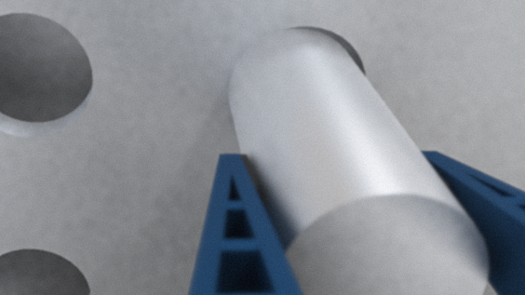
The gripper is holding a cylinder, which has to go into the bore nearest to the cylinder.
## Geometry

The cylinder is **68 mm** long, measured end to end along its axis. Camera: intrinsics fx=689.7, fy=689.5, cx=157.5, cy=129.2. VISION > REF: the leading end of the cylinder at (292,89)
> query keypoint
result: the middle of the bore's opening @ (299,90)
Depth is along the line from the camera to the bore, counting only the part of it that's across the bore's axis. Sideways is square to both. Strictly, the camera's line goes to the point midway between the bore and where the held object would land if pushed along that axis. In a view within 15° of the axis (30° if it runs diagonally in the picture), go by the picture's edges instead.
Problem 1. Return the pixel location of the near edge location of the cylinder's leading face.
(266,35)

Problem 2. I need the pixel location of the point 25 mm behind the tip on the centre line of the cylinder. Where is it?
(315,140)

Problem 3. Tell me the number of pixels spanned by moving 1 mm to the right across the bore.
4.5

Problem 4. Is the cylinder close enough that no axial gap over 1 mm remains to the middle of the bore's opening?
yes

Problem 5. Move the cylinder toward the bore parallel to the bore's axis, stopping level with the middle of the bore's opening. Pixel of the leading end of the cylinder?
(292,89)

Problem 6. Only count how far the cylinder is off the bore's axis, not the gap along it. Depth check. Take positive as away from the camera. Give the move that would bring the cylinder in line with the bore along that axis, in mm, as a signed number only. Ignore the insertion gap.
+0.9

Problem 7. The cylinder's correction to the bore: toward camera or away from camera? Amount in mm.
Away from camera, 0.9 mm.

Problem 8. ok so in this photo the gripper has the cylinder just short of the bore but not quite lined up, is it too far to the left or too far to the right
too far to the left

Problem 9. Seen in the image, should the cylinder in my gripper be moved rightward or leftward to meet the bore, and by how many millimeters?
Rightward, 1.4 mm

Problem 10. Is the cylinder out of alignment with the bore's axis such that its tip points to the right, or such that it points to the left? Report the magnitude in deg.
0°

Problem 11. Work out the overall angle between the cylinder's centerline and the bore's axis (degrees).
0
